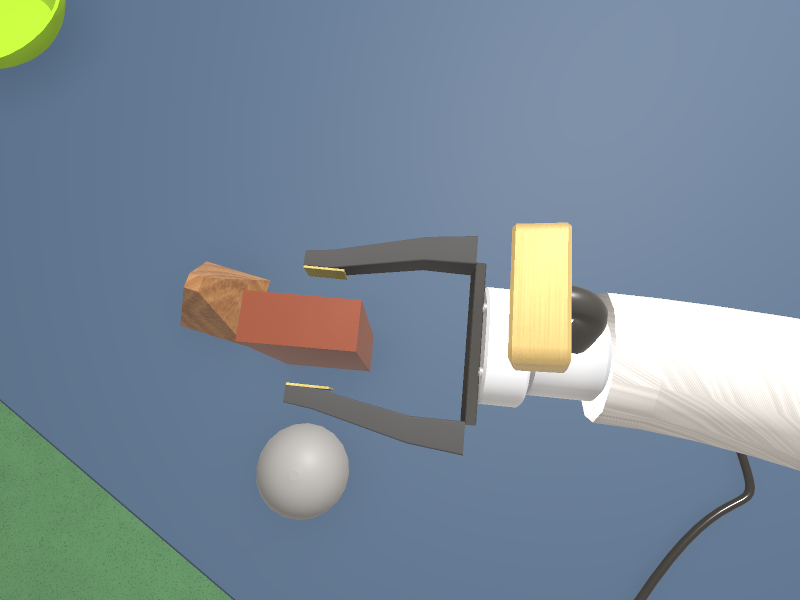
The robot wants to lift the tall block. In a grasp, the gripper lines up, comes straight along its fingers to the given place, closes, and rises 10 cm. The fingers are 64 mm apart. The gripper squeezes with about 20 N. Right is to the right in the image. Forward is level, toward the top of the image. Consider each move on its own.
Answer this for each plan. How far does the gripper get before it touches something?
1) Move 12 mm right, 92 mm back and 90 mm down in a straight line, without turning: About 27 mm
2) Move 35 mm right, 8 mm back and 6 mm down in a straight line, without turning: All the way
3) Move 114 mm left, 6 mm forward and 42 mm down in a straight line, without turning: About 64 mm
